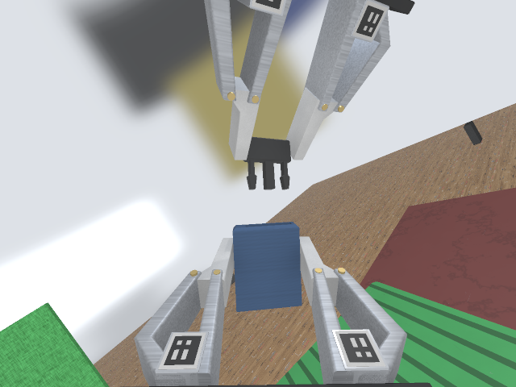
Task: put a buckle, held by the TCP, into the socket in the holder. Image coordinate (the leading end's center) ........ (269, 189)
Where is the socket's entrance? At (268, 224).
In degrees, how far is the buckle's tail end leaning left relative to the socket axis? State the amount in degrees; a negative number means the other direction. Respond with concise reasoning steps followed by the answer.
Leading end at (269, 189)
30 mm back along its center line: (267, 154)
If it were straight, that would be at (267, 153)
The difference has a component of 0.6 px left
At about 1.19 px/mm, that's 0.6 / 1.19 = 0.5 mm
Its tail end leans asin(0.5 / 30) = 1° that way, so its leading end points right
=> 1
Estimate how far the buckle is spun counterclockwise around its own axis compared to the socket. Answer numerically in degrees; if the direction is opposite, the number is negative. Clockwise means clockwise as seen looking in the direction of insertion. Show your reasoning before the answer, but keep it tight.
Across its leading end, its midline runs from (250, 189) to (287, 189)
Matched to the socket, that would run from (248, 190) to (289, 188)
So it's rolled about 17° counterclockwise
=> 17
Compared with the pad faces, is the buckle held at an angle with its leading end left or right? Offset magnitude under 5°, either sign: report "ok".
ok
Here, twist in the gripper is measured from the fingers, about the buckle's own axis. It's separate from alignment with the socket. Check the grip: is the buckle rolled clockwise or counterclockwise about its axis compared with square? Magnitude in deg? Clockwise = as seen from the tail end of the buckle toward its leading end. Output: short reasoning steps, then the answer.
Across its leading end, its midline runs from (250, 189) to (287, 189)
Square in the fingers, that would run from (250, 189) to (287, 189)
So it's rolled about 0°
=> 0°
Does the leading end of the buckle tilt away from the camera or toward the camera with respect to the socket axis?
Toward
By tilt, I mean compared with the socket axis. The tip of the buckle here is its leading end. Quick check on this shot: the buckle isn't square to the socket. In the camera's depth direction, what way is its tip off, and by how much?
Toward the camera, 9°
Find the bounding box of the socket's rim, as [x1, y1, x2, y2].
[245, 222, 292, 226]
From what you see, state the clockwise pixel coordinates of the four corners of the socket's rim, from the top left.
(245, 225), (289, 222), (292, 224), (245, 226)
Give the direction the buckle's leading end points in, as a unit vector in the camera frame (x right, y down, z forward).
[0.05, 0.99, -0.12]
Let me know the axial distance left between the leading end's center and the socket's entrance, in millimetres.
30.1 mm
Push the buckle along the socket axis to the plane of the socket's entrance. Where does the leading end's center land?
(270, 225)
